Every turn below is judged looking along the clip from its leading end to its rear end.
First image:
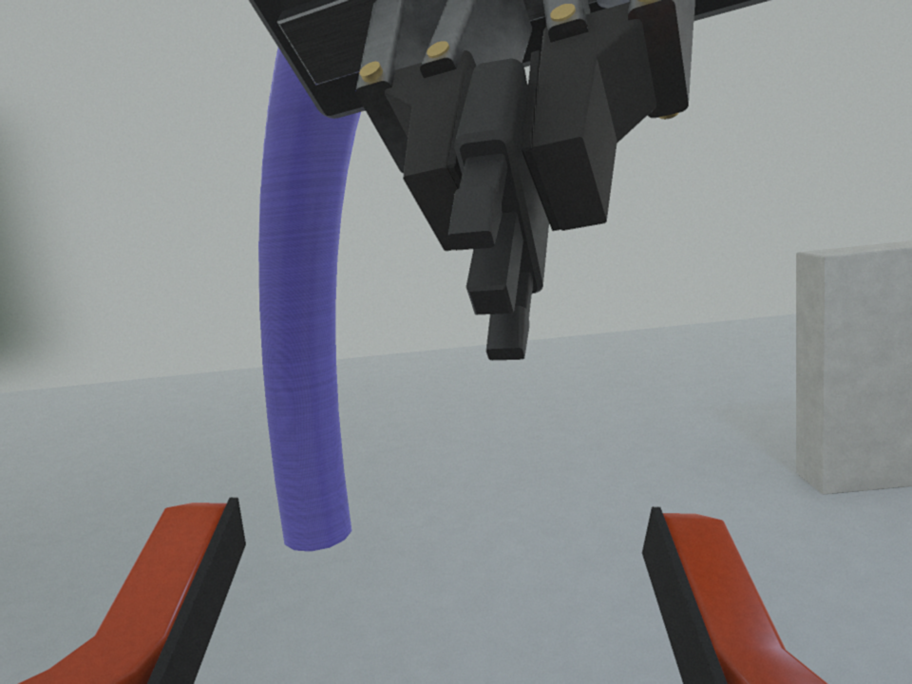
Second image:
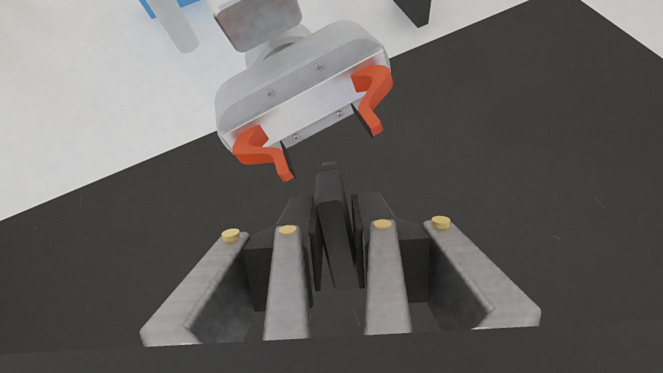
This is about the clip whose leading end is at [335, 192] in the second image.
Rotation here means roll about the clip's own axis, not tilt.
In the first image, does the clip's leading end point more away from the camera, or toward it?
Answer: toward
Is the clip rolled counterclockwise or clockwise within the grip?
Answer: clockwise
